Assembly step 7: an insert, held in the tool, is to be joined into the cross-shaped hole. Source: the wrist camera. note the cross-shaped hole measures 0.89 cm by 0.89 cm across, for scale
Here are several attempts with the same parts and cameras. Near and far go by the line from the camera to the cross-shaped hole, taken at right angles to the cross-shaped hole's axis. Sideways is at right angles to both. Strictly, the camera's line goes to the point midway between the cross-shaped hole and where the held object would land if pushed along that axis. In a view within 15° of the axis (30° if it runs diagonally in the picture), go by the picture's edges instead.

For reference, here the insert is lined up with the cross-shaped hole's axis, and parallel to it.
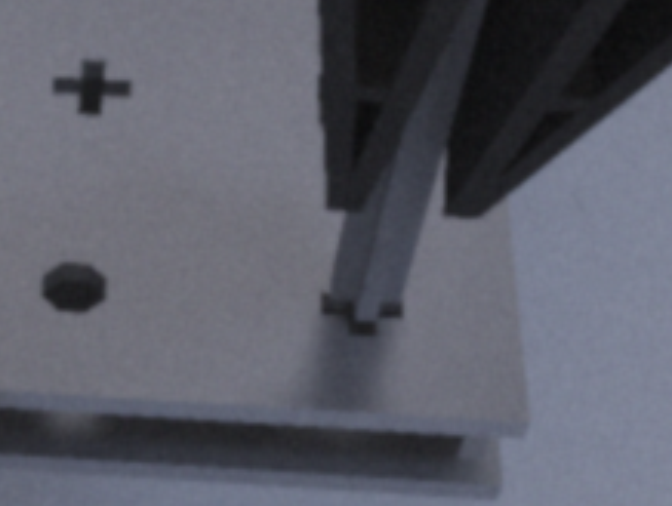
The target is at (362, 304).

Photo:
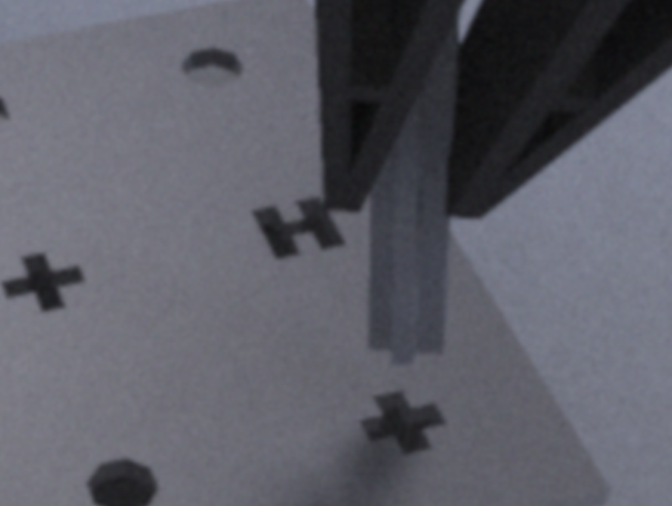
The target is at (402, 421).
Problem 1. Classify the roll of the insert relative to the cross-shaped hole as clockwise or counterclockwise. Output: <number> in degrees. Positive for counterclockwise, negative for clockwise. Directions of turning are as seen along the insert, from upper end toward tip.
-32
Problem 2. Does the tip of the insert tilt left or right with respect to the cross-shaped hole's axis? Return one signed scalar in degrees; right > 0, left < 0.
10
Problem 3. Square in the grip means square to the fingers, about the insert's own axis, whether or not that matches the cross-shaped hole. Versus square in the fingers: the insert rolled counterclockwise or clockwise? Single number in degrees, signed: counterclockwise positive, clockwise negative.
-14
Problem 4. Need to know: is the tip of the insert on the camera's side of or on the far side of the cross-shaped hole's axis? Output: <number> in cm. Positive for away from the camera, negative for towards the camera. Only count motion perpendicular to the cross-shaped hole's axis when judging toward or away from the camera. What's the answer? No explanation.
0.27
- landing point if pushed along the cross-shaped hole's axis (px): (394, 400)
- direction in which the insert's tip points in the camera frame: [0.11, 0.80, 0.60]

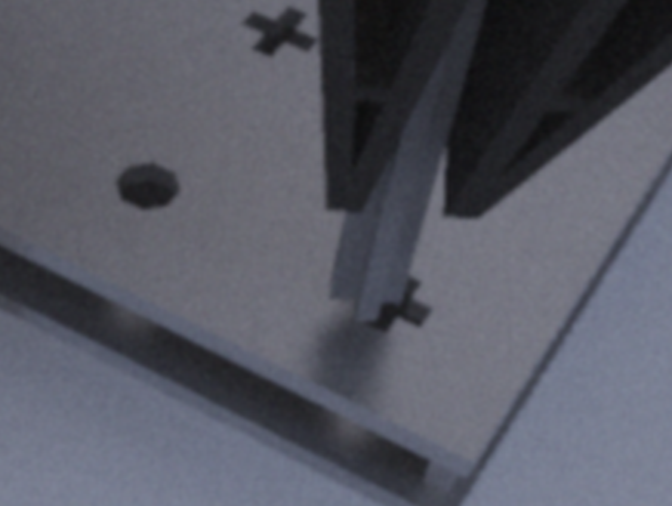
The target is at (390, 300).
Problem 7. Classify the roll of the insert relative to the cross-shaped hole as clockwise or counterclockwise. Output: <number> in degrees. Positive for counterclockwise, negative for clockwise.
29
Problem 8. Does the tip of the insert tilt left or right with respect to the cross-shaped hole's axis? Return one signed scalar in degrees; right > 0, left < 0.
0
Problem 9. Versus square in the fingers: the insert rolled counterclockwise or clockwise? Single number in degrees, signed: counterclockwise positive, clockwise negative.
0
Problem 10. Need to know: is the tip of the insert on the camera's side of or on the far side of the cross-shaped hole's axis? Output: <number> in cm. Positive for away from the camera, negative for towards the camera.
-0.29
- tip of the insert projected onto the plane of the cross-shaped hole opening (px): (359, 313)
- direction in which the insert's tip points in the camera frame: [0.00, 0.53, 0.85]

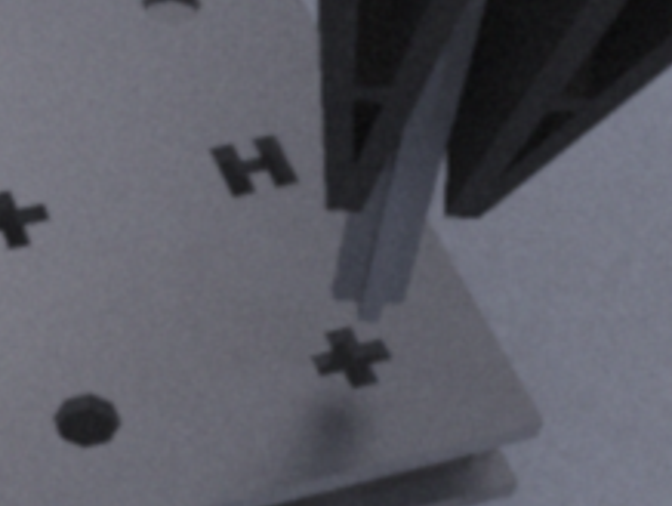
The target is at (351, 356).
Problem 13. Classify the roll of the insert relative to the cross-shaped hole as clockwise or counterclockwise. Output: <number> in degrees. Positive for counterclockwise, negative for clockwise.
-21
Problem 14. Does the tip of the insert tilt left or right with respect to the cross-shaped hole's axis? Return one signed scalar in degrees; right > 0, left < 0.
0
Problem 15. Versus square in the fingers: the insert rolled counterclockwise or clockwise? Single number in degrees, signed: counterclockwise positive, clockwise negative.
0
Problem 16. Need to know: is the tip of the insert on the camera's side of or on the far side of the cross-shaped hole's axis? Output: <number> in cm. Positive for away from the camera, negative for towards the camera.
-0.02
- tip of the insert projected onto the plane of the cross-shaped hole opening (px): (351, 357)
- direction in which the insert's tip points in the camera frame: [0.01, 0.53, 0.85]

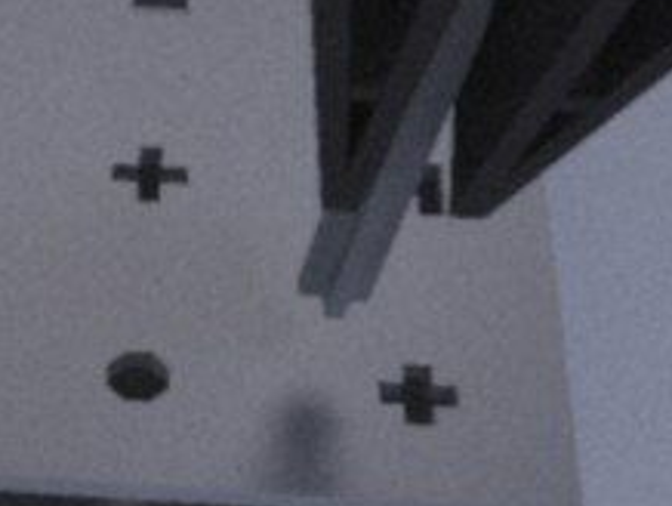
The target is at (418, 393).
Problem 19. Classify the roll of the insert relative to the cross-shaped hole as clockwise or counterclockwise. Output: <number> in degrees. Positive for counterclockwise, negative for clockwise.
0
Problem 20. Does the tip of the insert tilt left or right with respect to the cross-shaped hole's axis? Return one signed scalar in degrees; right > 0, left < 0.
-6
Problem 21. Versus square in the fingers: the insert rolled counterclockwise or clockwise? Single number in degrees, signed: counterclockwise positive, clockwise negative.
0
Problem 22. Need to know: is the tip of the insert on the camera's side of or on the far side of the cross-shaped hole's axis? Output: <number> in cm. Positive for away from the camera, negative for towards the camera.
0.18
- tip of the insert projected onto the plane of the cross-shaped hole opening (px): (318, 355)
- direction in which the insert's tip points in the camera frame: [-0.11, 0.52, 0.85]

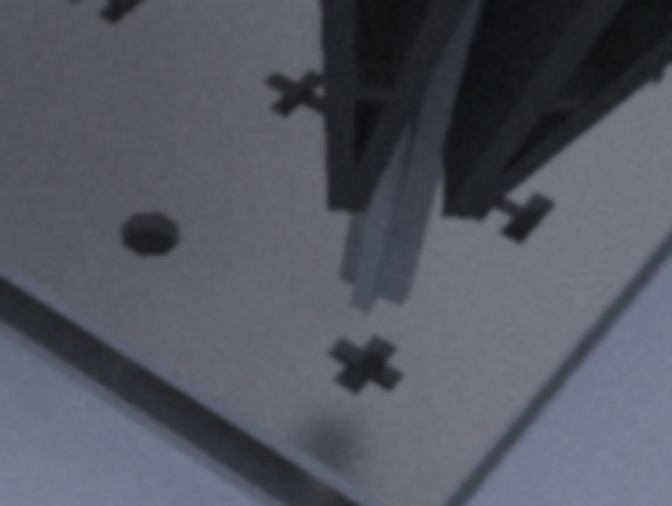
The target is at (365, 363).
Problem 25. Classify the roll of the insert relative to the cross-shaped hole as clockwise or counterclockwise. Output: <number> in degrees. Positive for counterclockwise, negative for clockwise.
8
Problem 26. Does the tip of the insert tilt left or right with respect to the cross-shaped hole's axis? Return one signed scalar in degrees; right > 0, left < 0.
1
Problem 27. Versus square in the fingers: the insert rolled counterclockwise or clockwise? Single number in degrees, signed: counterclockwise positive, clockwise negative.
-27
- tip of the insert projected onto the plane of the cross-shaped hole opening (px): (354, 363)
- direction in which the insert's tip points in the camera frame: [0.04, 0.49, 0.87]

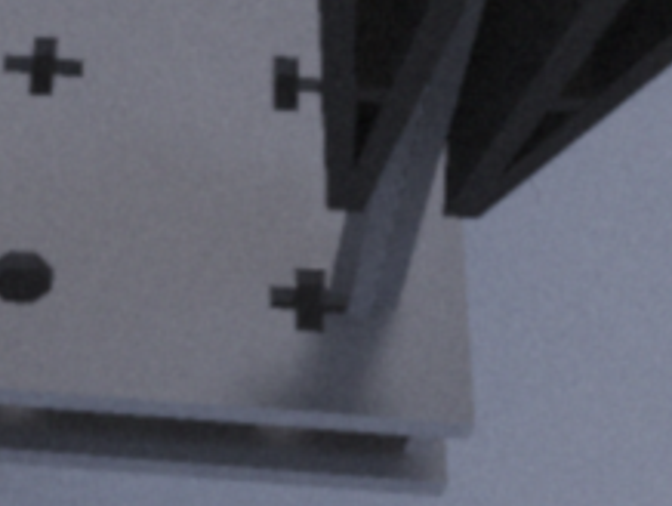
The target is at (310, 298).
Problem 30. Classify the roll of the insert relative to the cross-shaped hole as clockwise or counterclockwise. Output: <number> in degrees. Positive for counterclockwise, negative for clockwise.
-16
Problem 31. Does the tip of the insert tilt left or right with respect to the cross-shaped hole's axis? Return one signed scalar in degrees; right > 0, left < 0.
2
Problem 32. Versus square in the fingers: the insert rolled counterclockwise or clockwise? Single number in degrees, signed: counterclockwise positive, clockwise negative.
-16
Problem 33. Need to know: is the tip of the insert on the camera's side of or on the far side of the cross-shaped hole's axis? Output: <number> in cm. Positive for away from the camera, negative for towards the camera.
0.23
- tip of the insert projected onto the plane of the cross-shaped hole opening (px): (364, 295)
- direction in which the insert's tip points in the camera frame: [0.00, 0.53, 0.85]

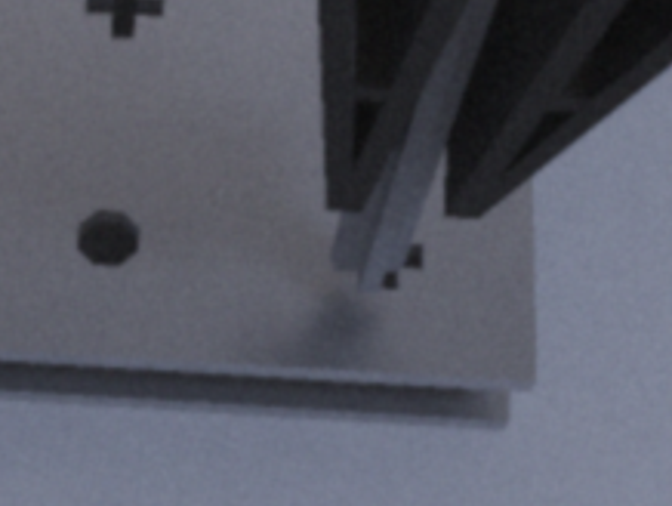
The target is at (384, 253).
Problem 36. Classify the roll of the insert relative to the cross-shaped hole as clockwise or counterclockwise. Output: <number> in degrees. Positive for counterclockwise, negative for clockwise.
5
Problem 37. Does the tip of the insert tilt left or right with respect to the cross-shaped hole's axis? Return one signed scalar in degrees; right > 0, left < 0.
1
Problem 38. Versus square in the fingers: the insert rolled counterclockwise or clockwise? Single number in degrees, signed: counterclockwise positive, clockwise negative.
5
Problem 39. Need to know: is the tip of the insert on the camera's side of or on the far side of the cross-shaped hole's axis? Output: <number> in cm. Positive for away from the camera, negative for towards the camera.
-0.56
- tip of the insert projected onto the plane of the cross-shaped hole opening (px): (355, 290)
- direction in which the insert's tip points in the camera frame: [0.02, 0.37, 0.93]
